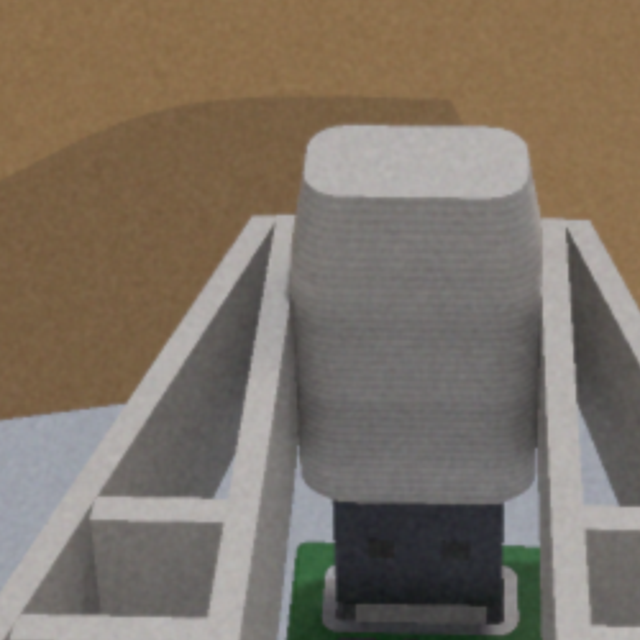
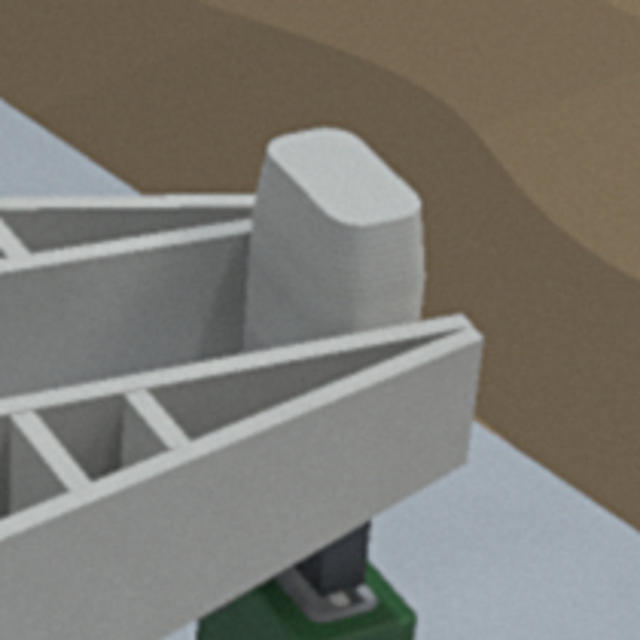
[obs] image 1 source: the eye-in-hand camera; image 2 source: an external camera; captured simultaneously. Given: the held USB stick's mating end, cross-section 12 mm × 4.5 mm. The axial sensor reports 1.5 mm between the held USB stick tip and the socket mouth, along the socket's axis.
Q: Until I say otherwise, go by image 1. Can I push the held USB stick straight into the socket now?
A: Yes. It's lined up and straight, so guide it straight in.
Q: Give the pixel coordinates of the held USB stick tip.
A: (419, 583)
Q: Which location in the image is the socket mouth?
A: (420, 598)
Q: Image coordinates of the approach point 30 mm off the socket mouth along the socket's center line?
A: (418, 270)
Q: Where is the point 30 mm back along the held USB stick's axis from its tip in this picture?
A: (417, 252)
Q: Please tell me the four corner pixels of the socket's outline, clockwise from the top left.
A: (339, 572), (504, 575), (504, 624), (334, 621)
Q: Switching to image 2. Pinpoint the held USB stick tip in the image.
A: (309, 554)
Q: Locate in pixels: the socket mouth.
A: (309, 568)
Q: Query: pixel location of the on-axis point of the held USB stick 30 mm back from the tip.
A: (336, 256)
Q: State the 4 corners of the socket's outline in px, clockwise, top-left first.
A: (251, 536), (298, 523), (367, 602), (319, 616)
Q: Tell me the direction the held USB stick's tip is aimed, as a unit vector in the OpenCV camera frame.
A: [-0.11, 0.74, 0.67]
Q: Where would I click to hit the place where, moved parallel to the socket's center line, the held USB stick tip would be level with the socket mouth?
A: (308, 568)
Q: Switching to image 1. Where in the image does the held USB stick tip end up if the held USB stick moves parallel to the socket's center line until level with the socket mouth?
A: (419, 598)
